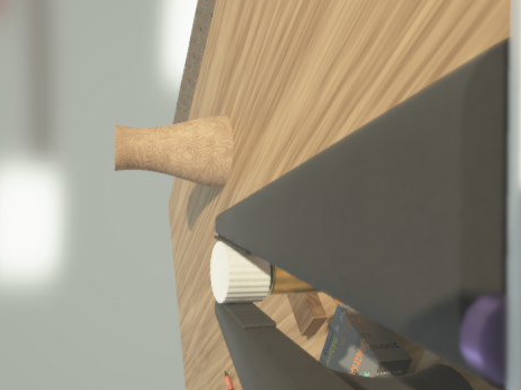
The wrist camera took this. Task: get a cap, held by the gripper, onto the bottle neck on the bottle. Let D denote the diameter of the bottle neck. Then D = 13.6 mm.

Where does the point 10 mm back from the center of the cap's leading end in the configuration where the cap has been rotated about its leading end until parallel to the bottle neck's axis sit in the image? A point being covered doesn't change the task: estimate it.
[226, 272]
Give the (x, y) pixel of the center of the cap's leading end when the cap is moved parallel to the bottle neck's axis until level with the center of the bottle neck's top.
[269, 270]
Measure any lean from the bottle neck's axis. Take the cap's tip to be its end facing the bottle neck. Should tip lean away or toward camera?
toward
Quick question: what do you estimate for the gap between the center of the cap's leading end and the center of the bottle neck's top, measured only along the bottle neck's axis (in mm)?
3.7
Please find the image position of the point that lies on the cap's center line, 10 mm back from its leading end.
[227, 271]
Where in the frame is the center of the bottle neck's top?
[265, 272]
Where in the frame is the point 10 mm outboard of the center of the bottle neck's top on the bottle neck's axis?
[235, 273]
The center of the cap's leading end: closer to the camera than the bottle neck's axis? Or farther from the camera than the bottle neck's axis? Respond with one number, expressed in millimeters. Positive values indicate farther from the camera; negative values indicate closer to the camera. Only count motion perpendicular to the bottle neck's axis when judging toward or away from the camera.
-2.9
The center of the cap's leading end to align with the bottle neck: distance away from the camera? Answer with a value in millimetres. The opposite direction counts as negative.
+2.9
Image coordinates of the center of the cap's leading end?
[258, 271]
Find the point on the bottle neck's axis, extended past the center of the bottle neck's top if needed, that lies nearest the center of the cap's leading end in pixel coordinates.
[254, 272]
